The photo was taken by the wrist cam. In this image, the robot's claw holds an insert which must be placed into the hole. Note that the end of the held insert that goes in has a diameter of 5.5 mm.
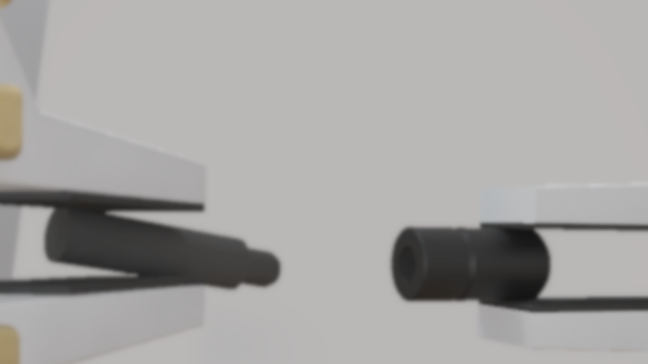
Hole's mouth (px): (406, 264)
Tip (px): (272, 270)
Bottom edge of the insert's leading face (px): (270, 284)
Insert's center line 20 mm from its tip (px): (156, 250)
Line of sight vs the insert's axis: 54°
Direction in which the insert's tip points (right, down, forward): [0.77, 0.16, 0.62]
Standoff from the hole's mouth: 22.8 mm
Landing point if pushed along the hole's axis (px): (408, 270)
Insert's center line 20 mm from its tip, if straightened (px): (140, 270)
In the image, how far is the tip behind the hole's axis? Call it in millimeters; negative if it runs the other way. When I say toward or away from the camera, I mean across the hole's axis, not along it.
-0.5
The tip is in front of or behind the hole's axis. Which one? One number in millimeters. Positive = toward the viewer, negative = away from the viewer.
0.5
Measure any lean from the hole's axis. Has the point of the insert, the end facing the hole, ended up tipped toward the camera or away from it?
Away from it
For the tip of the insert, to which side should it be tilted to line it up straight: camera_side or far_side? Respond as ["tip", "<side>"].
["tip", "camera_side"]
